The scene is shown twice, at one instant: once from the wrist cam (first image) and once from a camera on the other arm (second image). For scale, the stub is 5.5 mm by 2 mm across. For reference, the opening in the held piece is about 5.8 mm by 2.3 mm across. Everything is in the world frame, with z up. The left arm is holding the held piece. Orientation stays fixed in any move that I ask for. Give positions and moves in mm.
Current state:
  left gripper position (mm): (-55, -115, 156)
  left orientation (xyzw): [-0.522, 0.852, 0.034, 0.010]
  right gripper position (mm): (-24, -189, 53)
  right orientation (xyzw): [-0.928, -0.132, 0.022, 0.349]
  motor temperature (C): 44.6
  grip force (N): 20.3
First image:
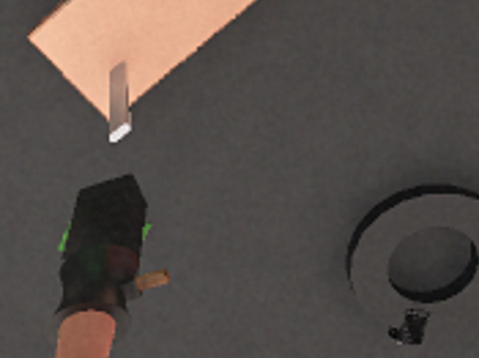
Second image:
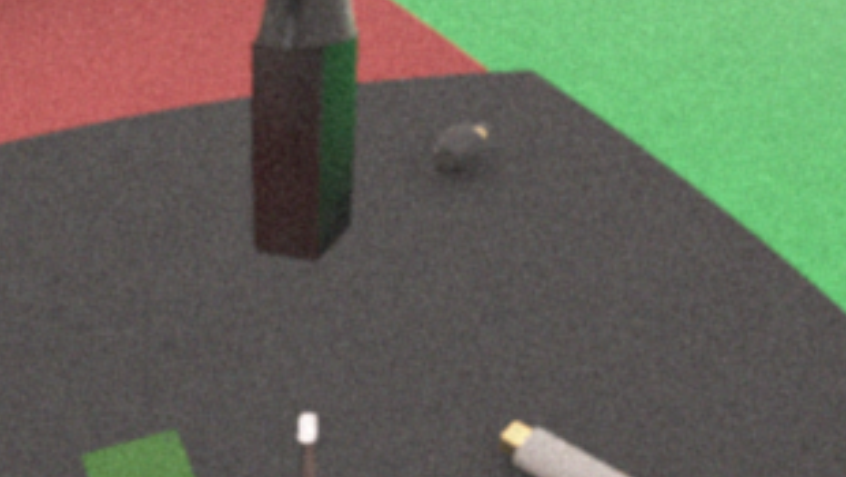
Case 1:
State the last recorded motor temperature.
44.6 C
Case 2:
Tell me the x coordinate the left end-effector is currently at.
-55
